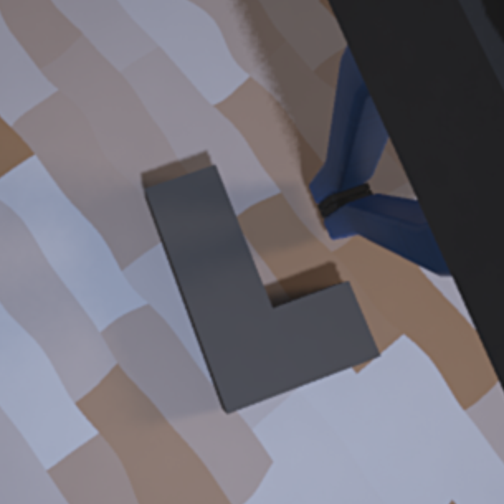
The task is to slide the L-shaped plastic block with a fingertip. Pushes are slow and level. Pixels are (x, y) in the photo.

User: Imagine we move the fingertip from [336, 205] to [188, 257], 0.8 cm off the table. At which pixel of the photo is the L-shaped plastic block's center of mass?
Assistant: [244, 297]

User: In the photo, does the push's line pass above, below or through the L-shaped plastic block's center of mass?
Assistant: Above it

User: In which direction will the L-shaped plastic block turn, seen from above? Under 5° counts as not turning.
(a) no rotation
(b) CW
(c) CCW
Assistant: c
